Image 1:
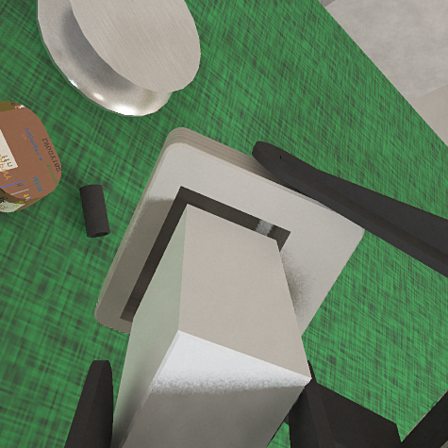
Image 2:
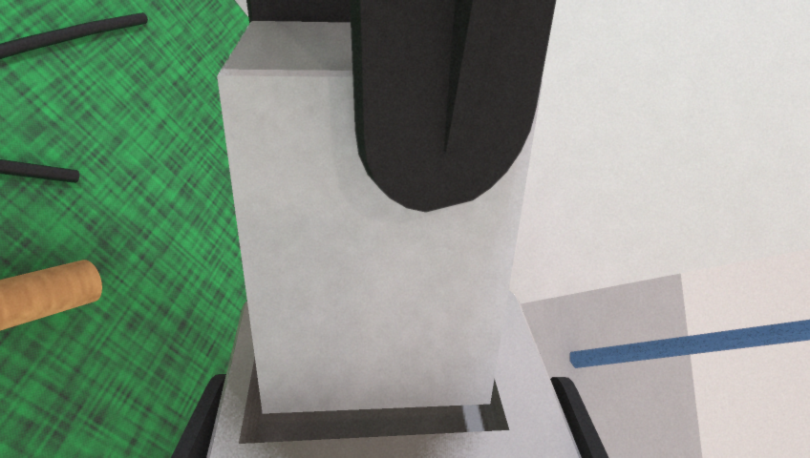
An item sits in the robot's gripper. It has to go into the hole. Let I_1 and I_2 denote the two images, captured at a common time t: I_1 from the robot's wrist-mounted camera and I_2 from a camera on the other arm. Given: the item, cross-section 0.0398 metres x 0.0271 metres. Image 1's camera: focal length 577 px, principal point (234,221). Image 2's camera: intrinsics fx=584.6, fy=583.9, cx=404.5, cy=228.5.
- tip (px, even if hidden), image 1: (203,279)
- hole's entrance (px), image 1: (203,276)
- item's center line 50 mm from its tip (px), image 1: (202,398)
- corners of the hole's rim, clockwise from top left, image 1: (180,185), (291,231), (222,354), (119,318)
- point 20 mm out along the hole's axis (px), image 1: (202,314)
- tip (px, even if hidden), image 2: (375,356)
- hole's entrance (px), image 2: (373,365)
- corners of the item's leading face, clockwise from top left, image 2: (280,315), (461,310), (485,403), (266,413)
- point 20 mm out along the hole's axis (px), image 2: (373,284)
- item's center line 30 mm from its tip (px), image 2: (376,225)
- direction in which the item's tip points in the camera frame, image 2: [-0.04, 0.85, 0.52]
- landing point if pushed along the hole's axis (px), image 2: (375,365)
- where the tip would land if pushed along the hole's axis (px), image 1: (203,275)
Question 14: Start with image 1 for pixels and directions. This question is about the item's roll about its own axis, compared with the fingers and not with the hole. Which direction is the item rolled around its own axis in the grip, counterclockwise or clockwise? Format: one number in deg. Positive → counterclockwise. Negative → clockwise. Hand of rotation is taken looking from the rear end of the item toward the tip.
-23.5
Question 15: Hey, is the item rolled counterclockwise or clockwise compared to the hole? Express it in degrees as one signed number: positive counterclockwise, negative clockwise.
0.0
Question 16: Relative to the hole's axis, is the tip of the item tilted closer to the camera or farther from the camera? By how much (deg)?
farther, 0.3°
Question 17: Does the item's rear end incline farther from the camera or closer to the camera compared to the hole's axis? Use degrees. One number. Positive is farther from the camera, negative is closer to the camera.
-0.3
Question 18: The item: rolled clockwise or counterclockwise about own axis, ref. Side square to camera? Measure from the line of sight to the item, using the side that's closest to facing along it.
clockwise
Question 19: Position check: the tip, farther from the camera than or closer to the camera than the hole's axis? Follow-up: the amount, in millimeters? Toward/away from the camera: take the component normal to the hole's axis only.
closer, 0.4 mm
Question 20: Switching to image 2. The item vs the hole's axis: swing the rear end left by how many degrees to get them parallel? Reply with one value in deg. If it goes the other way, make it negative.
0.3
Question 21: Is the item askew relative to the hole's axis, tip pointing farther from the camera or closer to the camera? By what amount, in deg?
0.0°
